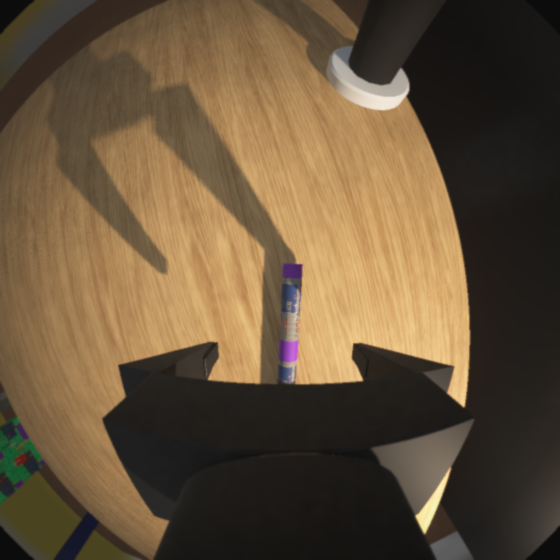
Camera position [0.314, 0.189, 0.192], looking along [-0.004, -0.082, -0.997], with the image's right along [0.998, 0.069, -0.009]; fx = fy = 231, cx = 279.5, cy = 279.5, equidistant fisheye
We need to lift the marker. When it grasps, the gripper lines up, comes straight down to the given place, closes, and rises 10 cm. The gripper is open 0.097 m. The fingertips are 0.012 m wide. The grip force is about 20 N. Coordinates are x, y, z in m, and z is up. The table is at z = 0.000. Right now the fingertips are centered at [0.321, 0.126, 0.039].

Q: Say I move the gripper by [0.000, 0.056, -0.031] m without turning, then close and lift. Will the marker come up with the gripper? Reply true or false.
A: true

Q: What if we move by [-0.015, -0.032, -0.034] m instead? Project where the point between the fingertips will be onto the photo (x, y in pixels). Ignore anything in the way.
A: [266, 369]

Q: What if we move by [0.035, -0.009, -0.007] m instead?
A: [330, 361]

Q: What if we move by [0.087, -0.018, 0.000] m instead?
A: [392, 373]

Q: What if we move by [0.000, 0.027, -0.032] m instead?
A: [287, 306]
